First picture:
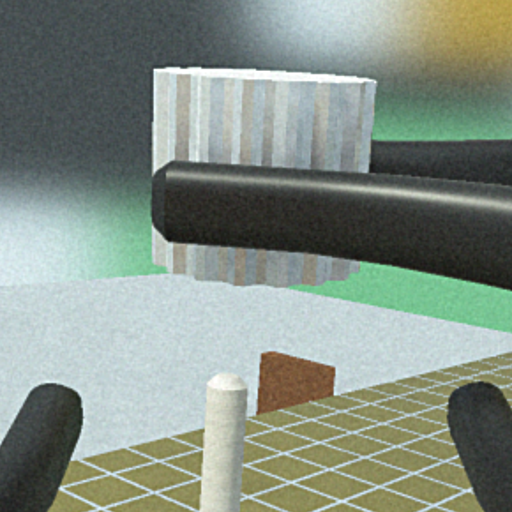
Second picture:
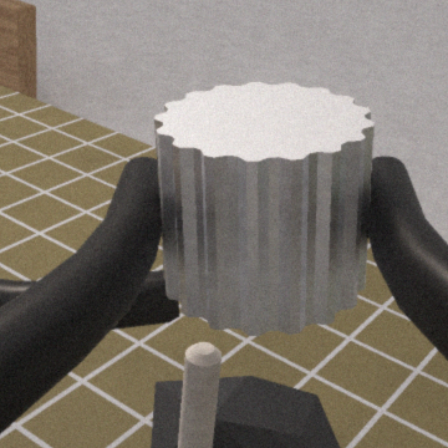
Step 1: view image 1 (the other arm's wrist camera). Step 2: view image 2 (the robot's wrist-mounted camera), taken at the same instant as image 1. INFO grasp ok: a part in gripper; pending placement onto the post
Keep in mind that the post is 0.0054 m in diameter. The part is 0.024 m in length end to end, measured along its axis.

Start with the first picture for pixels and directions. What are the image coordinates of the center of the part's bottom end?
(255, 260)
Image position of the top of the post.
(228, 376)
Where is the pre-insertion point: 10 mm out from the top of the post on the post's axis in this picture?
(233, 300)
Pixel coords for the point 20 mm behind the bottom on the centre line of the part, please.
(263, 106)
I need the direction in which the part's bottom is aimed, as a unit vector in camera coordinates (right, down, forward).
[-0.05, 0.93, 0.36]
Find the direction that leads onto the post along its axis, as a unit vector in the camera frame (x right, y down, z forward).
[-0.07, 0.96, 0.26]
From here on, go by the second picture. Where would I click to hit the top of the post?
(204, 348)
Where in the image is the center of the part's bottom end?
(264, 276)
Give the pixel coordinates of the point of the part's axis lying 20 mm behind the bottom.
(264, 144)
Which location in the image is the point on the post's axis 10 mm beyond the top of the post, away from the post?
(209, 291)
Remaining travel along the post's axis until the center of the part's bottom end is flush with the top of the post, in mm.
14.5 mm
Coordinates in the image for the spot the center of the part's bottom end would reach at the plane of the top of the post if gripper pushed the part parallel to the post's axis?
(254, 359)
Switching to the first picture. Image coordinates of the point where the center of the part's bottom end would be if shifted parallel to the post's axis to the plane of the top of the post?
(248, 364)
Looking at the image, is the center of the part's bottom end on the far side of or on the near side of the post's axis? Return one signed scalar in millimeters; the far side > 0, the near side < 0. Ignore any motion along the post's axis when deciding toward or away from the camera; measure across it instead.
7.2
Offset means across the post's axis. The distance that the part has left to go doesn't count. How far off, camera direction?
7.2 mm too far from the camera.
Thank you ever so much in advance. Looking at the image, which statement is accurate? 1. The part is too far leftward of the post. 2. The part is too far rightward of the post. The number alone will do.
2
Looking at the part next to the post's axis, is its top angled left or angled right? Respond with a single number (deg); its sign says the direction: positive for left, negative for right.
1.1
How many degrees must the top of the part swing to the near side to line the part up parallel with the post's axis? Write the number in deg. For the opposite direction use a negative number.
-6.1
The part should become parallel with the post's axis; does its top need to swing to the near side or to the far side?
far side
